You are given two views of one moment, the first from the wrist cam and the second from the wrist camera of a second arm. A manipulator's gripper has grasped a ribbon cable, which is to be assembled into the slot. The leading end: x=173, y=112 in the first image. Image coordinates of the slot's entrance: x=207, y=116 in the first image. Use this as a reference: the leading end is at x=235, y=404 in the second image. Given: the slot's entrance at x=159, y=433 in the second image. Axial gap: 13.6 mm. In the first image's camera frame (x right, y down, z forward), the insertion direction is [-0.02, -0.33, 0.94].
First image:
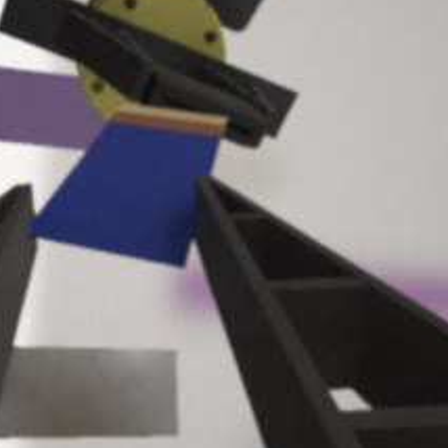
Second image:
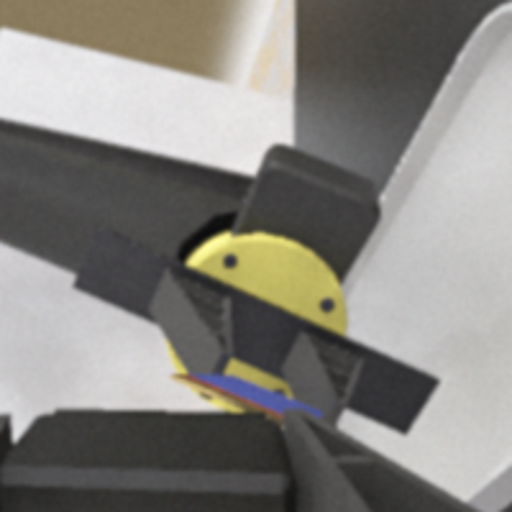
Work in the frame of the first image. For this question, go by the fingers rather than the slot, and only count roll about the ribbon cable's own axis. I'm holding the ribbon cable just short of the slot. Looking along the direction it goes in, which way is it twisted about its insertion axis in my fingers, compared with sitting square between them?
Clockwise
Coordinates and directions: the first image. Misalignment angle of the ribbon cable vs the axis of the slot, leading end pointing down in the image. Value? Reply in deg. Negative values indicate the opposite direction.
-10
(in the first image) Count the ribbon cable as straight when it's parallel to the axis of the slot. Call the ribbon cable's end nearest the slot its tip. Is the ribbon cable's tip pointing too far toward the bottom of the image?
No
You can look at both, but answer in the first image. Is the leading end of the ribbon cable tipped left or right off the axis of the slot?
right
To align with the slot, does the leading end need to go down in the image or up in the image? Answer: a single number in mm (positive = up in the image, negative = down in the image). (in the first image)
-4.0
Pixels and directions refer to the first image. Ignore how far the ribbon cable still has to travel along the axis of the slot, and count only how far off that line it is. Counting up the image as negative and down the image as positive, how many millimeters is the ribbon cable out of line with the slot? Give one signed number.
-4.0 mm
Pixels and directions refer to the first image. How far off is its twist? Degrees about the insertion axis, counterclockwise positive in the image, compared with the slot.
+19
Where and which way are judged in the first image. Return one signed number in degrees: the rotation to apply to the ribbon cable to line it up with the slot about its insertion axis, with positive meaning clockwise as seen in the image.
19
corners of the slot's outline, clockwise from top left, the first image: x=164, y=95, x=251, y=131, x=248, y=135, x=161, y=101
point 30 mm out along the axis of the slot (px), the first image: x=236, y=151
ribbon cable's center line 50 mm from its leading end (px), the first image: x=101, y=247
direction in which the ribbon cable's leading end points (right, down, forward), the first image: [0.29, -0.48, 0.83]
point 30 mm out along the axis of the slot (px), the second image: x=173, y=373
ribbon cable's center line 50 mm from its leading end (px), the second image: x=275, y=394
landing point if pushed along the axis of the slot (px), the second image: x=238, y=436
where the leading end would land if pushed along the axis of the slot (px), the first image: x=166, y=100
